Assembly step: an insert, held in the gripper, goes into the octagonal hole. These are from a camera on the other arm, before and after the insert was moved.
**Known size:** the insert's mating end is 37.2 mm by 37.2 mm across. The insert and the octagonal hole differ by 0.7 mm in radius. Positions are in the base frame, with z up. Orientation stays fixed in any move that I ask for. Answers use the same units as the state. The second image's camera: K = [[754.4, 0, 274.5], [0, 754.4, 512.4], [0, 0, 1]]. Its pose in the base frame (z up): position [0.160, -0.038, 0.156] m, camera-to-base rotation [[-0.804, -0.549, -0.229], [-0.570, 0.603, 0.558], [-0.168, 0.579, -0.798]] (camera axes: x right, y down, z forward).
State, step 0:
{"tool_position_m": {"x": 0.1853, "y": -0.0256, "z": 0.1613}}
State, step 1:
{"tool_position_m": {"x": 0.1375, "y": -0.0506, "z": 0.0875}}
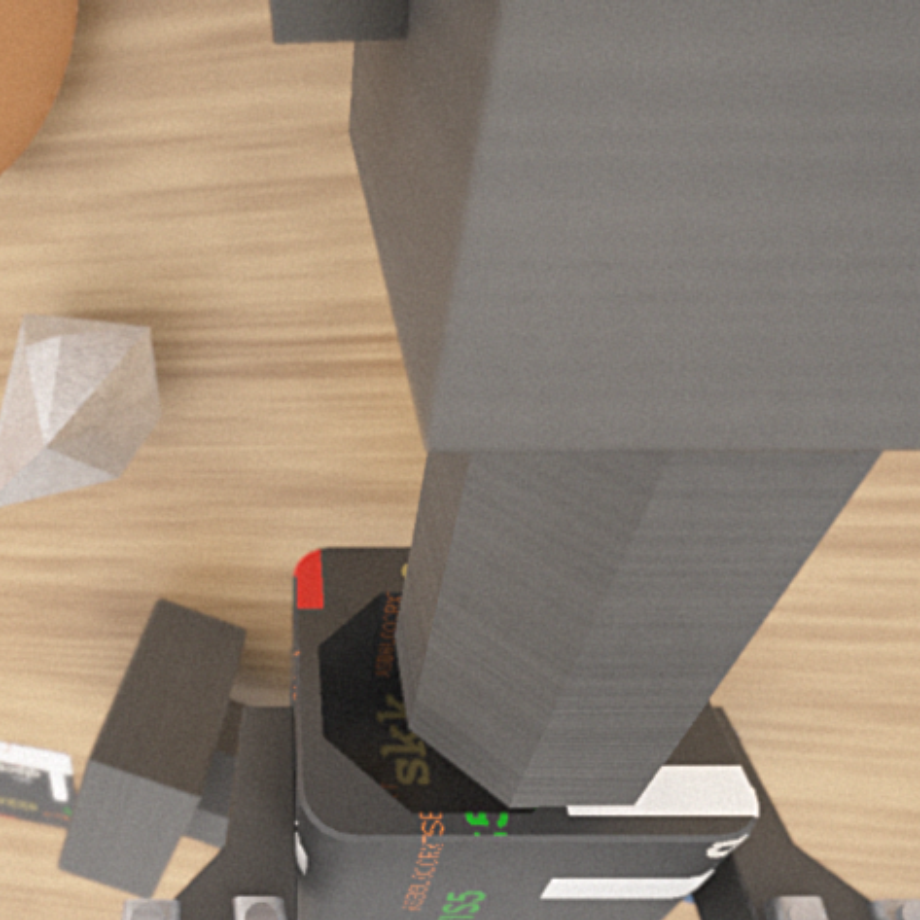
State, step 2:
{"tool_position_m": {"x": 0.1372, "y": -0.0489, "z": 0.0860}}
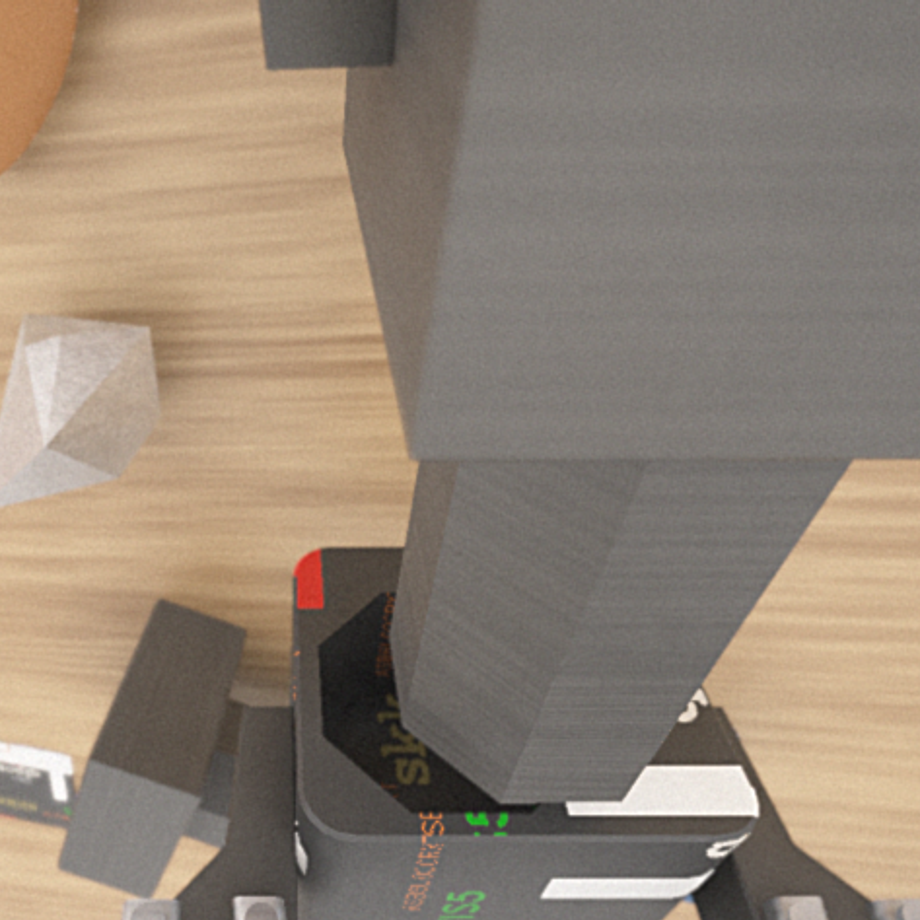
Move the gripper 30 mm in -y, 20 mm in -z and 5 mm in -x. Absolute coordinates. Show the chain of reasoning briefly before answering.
Now at {"x": 0.1372, "y": -0.0489, "z": 0.0860}
Move by {"x": -0.0050, "y": -0.0300, "z": -0.0200}
x: 0.1372 - 0.0050 = 0.1322
y: -0.0489 - 0.0300 = -0.0789
z: 0.0860 - 0.0200 = 0.0660
So: {"x": 0.1322, "y": -0.0789, "z": 0.0660}

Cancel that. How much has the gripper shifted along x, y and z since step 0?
{"x": -0.0481, "y": -0.0233, "z": -0.0753}

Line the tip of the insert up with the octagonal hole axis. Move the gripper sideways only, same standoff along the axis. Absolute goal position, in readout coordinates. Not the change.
{"x": 0.1455, "y": -0.0433, "z": 0.0857}
